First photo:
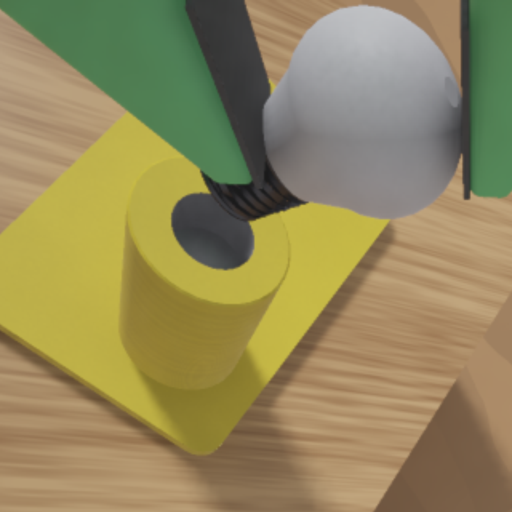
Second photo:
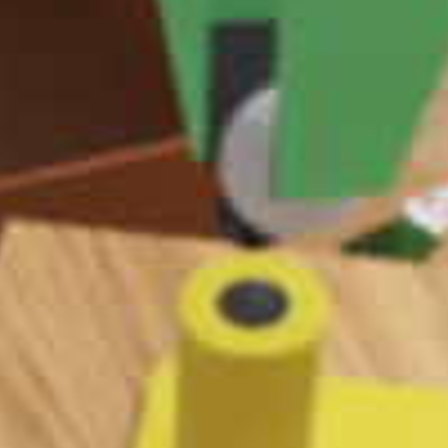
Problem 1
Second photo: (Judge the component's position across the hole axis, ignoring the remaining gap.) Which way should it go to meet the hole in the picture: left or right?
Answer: Right
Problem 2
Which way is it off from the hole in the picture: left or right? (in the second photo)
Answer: Left
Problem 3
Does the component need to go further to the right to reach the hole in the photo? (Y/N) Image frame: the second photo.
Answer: Y
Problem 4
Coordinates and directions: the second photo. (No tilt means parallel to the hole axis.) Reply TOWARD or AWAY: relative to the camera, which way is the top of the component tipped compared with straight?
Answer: TOWARD
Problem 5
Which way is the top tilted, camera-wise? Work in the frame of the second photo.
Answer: Toward the camera.
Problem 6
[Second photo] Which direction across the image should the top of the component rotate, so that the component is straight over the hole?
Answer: Left
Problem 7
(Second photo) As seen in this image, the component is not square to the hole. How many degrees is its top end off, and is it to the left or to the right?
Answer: 14 degrees, to the right
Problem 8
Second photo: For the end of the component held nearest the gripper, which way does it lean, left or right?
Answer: right
